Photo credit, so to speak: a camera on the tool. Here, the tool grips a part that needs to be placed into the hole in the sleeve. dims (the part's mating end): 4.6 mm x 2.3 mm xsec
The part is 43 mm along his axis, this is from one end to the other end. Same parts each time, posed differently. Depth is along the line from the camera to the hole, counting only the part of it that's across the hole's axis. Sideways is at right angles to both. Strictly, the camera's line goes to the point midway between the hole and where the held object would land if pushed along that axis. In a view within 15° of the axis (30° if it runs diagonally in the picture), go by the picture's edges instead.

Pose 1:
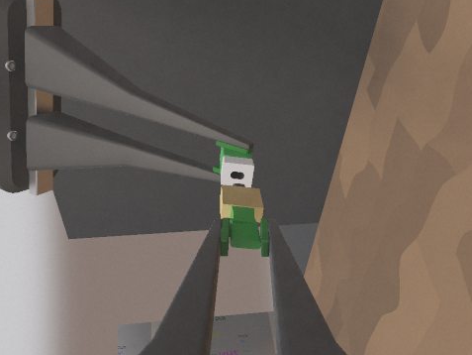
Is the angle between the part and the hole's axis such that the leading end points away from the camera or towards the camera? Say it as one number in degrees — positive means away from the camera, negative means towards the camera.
0
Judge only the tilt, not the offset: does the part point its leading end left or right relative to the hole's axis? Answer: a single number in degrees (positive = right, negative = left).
0
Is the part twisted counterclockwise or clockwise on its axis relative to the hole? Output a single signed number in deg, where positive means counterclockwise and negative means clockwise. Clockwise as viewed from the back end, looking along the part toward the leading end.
0
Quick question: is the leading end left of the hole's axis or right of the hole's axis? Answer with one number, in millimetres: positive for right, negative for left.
0.0
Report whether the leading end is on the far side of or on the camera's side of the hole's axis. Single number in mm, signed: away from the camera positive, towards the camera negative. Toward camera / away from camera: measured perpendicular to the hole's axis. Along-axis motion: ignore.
-0.2
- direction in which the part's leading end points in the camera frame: [-0.06, -0.36, 0.93]

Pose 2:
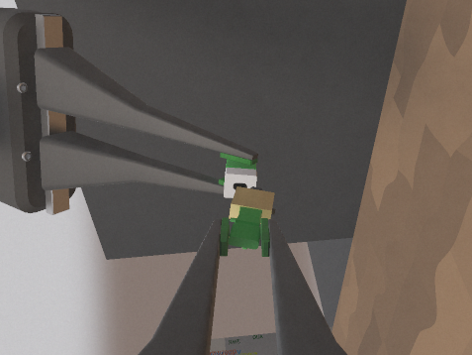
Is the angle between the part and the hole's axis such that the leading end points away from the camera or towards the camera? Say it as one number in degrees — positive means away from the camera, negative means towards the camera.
0
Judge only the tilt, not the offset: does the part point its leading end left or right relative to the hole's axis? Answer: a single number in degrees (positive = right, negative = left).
+6
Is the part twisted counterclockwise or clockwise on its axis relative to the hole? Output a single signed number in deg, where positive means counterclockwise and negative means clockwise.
-3
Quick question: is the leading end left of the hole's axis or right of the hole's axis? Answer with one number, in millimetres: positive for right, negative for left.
+6.0
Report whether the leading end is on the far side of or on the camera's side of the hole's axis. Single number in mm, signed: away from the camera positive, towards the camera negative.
-0.7
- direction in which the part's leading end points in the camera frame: [0.11, -0.33, 0.94]

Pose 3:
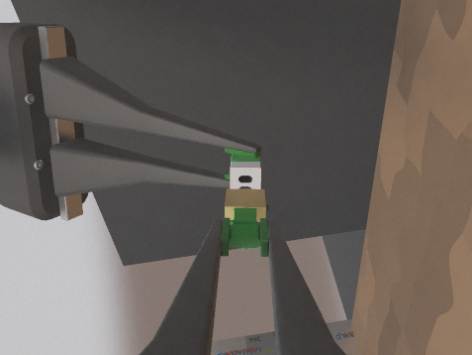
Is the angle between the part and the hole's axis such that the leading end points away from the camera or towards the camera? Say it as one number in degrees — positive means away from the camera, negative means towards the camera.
0
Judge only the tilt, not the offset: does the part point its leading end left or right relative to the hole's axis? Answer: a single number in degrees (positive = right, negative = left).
0
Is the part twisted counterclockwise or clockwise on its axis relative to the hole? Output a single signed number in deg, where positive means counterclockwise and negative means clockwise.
0
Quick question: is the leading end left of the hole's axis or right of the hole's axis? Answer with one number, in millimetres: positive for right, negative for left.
0.0
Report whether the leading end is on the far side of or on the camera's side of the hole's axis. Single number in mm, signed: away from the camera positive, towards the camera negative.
0.0
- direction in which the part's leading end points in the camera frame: [0.01, -0.33, 0.94]

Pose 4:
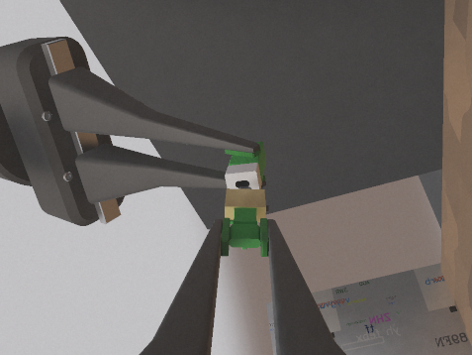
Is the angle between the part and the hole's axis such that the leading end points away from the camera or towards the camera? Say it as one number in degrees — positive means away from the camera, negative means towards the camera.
+8
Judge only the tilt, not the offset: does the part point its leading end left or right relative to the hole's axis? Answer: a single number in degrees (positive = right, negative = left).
-5
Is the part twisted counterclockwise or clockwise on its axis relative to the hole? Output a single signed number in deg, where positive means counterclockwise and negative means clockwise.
-11
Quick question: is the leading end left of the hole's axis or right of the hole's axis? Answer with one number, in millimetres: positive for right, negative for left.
+1.5
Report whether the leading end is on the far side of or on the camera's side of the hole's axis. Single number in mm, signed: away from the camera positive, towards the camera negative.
+0.1
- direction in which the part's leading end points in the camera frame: [0.01, -0.33, 0.94]

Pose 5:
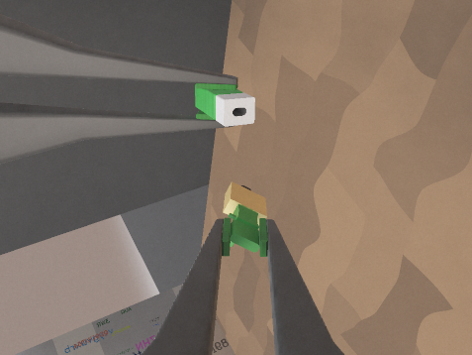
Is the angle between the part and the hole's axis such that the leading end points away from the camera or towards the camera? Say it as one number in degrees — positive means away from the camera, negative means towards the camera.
+22
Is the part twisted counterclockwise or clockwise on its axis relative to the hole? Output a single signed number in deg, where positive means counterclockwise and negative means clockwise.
-27
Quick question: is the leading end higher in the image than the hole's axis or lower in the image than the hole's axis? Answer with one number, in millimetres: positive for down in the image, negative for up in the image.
+20.8
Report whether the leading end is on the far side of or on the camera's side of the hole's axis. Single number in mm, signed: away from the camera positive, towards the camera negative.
+17.9
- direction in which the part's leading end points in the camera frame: [0.01, -0.33, 0.94]

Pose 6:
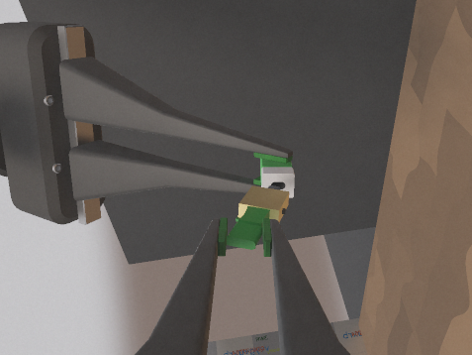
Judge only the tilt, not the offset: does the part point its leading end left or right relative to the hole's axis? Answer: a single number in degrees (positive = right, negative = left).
+16
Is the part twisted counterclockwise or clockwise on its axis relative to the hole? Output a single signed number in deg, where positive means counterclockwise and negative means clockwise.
-3
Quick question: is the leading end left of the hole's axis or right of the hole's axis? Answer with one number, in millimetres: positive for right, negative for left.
-1.5
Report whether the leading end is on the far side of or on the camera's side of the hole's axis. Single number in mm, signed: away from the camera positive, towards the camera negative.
-1.0
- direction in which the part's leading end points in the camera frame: [0.28, -0.34, 0.90]

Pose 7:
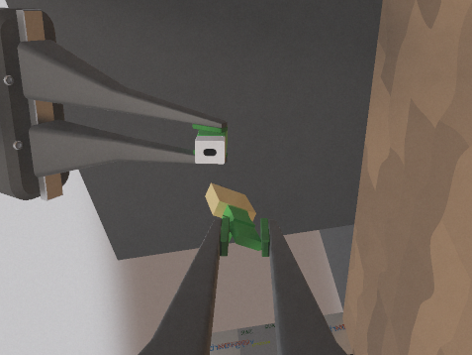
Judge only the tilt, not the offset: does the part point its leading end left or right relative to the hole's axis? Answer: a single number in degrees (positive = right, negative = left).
-13
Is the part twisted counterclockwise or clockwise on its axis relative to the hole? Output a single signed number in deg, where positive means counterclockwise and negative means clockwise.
-24
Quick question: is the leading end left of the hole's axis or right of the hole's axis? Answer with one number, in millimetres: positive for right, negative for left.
+6.9
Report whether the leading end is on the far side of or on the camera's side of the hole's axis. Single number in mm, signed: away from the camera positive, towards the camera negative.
+5.7
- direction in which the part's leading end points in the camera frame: [-0.22, -0.34, 0.92]

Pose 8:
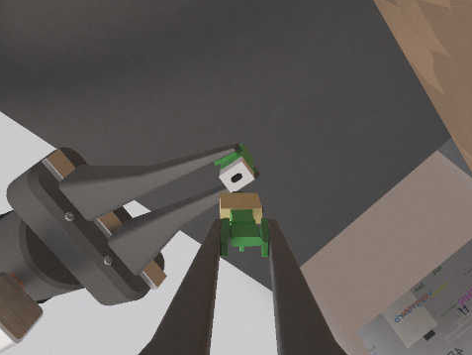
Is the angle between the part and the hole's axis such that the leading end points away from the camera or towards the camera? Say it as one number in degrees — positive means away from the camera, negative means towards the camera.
+3
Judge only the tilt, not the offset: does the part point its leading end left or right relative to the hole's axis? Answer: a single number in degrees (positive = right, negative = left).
-4
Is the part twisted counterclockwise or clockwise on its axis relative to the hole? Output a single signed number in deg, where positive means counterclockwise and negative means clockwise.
-36
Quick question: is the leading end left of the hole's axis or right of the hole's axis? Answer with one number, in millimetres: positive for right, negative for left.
+0.6
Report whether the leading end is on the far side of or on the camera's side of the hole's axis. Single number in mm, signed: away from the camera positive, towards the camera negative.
-3.9
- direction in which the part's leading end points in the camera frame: [-0.07, -0.28, 0.96]
